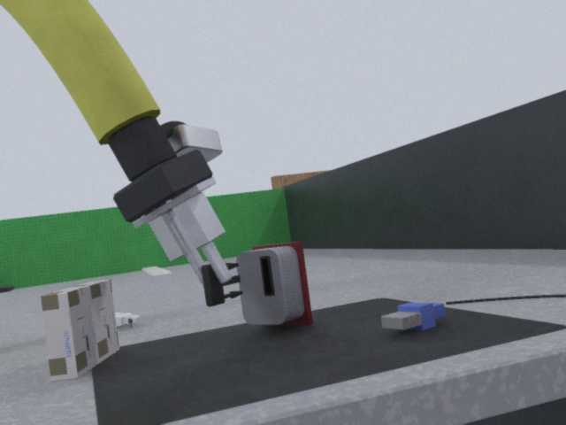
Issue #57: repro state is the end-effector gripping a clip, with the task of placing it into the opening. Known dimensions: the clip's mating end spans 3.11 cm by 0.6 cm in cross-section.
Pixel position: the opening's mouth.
[266, 276]
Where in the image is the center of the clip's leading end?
[238, 278]
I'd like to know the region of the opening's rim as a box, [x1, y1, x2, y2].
[261, 258, 272, 294]
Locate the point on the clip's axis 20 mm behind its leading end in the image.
[221, 282]
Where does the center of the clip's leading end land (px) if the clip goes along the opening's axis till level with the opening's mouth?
[257, 274]
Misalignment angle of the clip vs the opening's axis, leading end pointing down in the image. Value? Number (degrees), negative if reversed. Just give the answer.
0
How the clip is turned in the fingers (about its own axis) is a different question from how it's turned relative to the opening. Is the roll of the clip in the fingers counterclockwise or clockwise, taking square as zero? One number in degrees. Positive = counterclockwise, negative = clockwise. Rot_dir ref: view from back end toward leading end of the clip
-14
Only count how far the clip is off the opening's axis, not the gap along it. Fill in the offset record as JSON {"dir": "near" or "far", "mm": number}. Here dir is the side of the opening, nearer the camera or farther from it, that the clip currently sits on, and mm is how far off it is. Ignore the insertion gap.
{"dir": "far", "mm": 9.6}
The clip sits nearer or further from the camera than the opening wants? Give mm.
Further, 9.6 mm.
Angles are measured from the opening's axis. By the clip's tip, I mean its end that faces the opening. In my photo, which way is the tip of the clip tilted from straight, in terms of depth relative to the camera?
Toward the camera
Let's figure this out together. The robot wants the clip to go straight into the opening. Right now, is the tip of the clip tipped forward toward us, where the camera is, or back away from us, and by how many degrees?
Forward toward us, 5 degrees.
